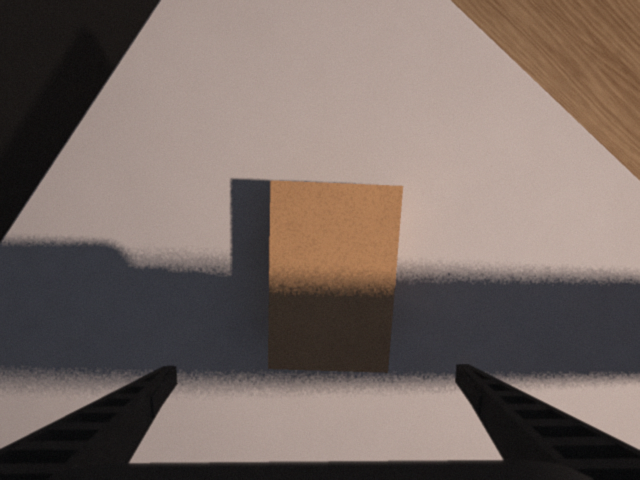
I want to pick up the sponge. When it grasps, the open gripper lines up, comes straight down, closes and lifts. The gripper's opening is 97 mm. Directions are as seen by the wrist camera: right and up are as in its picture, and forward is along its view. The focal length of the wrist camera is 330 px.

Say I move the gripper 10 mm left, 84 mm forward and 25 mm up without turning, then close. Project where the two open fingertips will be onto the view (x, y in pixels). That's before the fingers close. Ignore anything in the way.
(220, 275) and (380, 275)

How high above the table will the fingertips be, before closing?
17 mm

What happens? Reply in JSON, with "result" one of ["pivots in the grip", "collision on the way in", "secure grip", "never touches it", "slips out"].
{"result": "collision on the way in"}

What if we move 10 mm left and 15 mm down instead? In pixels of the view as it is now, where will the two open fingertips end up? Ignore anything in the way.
(149, 416) and (427, 414)

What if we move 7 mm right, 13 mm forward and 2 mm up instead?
(210, 356) and (459, 355)

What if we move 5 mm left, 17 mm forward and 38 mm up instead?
(183, 261) and (425, 260)

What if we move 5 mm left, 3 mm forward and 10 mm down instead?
(167, 398) and (438, 396)
